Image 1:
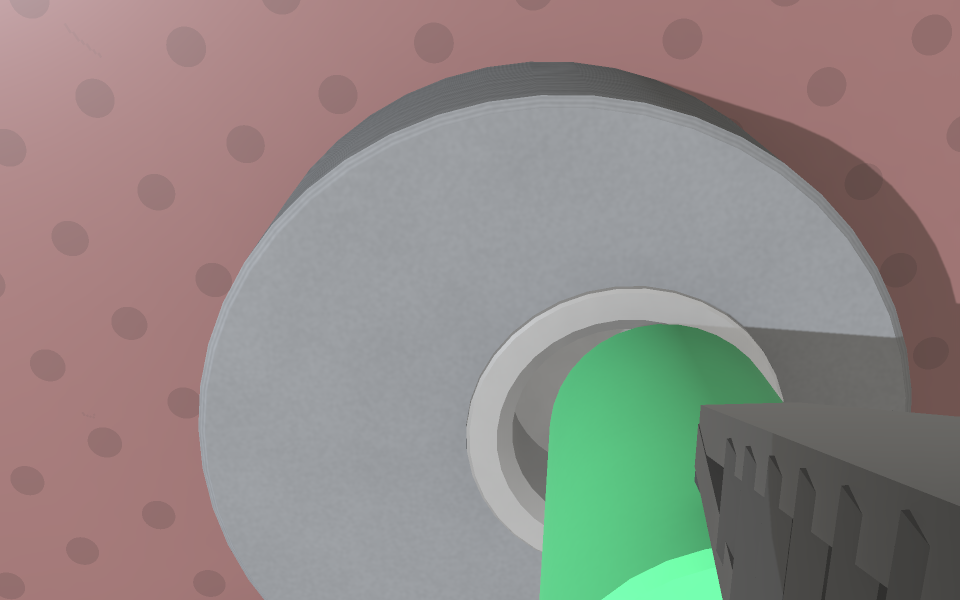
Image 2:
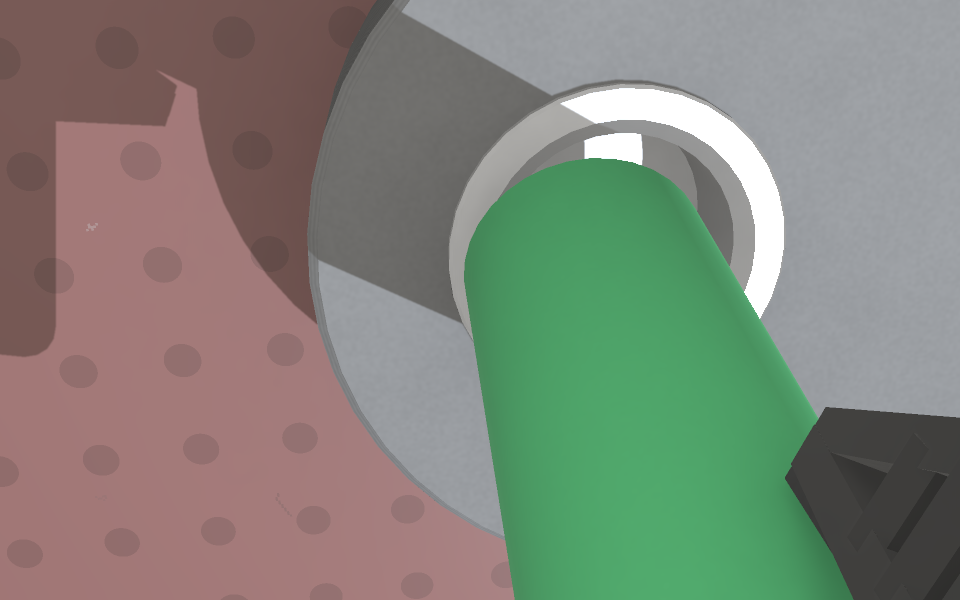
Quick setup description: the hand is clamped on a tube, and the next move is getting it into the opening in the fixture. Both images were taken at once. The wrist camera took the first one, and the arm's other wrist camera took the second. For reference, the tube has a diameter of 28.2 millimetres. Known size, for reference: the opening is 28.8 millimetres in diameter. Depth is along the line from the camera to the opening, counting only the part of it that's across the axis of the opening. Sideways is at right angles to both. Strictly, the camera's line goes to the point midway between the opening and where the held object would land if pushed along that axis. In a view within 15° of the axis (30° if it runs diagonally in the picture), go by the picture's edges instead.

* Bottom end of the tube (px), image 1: (663, 435)
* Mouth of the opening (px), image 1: (625, 439)
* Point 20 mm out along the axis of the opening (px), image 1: (650, 529)
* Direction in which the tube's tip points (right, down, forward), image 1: [0.09, -0.19, 0.98]
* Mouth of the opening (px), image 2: (620, 257)
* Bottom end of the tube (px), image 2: (585, 269)
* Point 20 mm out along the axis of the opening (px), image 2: (664, 324)
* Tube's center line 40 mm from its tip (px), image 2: (676, 524)
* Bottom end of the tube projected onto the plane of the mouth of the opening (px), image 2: (580, 260)
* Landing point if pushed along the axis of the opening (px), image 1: (659, 424)
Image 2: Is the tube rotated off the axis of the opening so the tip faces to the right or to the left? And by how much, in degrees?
Right, 5.5°
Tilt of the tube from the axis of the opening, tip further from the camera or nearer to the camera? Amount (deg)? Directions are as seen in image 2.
Nearer, 10.0°
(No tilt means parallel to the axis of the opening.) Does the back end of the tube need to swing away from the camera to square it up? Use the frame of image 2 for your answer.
No
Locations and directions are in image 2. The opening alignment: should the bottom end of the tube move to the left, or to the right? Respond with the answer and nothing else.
Right
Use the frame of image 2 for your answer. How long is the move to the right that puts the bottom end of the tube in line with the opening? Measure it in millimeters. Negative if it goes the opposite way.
4
